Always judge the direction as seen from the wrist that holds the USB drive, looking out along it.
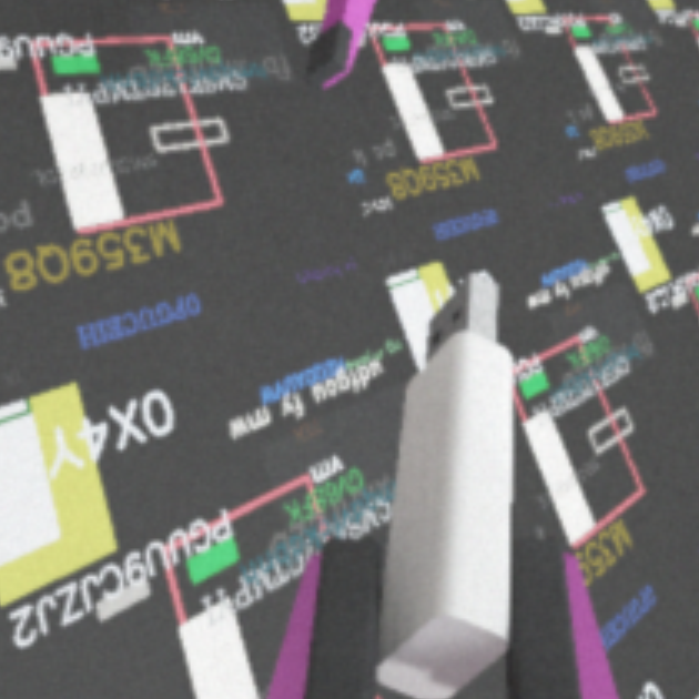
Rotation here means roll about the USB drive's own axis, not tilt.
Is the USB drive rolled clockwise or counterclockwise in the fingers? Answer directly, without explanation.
clockwise
